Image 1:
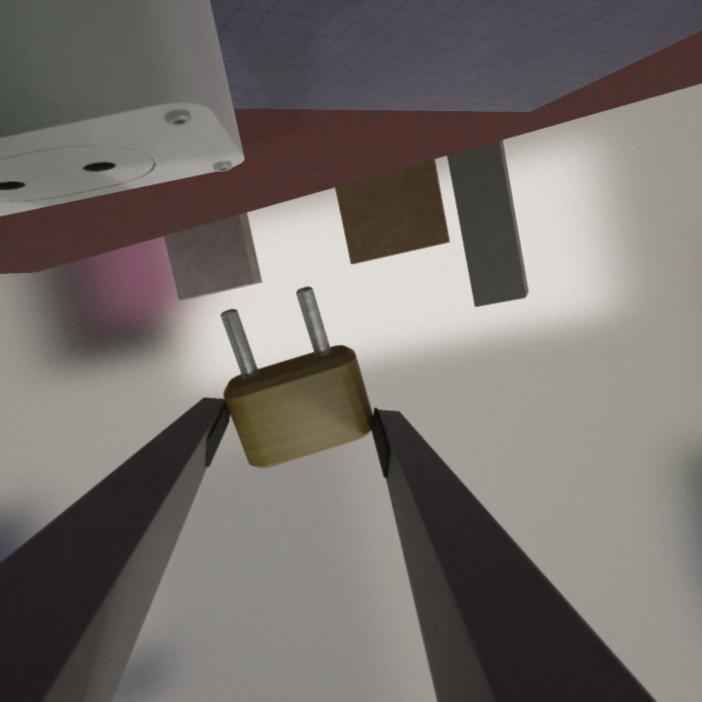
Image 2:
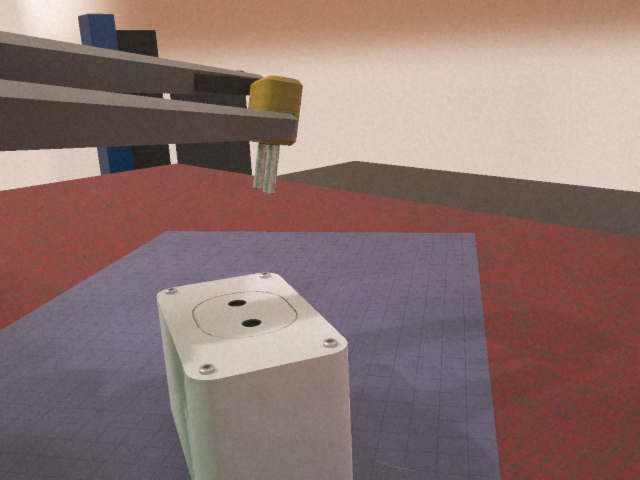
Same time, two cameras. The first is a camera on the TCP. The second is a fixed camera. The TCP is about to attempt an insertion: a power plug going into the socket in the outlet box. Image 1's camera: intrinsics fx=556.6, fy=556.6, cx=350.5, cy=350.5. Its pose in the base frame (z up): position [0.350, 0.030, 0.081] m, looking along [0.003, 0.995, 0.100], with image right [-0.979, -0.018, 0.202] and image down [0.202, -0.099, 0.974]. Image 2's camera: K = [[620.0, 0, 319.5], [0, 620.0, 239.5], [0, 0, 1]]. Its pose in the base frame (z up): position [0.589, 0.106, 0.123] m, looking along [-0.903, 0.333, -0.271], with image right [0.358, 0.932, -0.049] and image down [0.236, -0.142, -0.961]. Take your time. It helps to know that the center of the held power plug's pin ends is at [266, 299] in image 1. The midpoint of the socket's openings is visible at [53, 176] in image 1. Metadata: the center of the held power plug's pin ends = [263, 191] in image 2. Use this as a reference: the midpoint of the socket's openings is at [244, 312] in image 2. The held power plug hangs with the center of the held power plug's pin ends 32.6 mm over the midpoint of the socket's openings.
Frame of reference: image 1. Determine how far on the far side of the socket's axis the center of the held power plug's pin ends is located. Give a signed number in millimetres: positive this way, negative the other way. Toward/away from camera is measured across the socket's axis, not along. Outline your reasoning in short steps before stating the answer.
Image 1: tip at [266, 299], socket at [53, 176]
Image 2: tip at [263, 191], socket at [244, 312]
Let g be the gap along the axis, d the offset away from image 1's camera, and s the offset to the right in image 1
s ≈ 38.0 mm
In image 1 it looks 32.3 mm out along the axis: 0.96 g + 0.26 d - 0.04 s = 32.3
In image 2 it looks 11.1 mm across the axis (right is positive): 1.0 d + 0.05 s = 11.1
Solving: g = 32.7 mm, d = 9.2 mm
Answer: 9.2
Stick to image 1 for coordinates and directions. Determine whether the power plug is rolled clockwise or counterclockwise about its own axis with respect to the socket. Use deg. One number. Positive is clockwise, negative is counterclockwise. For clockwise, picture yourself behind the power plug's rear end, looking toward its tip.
5
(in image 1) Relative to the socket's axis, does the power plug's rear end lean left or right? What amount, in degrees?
right, 7°
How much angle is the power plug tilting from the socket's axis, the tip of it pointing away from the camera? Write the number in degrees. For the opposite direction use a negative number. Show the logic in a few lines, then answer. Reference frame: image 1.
If it were straight, the power plug would be seen about 89° from end-on
It's seen about 101° from end-on
Its rear end leans 101 - 89 = 12° away from the camera, so its tip points toward the camera
Answer: -12
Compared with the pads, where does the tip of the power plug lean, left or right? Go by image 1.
left
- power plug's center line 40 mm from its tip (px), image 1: [312, 441]
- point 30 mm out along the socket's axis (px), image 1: [90, 321]
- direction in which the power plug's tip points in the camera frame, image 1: [-0.26, -0.91, -0.31]
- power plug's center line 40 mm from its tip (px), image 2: [276, 82]
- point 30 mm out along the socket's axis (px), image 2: [236, 224]
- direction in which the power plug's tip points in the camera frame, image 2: [-0.13, 0.98, 0.13]
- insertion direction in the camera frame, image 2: [0.05, 0.96, 0.27]
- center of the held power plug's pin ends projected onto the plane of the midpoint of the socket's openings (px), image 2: [269, 273]
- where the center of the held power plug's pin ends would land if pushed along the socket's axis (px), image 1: [236, 164]
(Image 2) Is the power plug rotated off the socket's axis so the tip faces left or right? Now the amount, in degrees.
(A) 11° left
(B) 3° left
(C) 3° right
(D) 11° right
A
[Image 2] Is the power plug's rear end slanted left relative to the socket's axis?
no
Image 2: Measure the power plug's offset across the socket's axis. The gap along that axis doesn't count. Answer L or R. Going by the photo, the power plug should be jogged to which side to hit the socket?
L
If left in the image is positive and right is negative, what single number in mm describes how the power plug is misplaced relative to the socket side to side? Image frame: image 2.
-10.1 mm
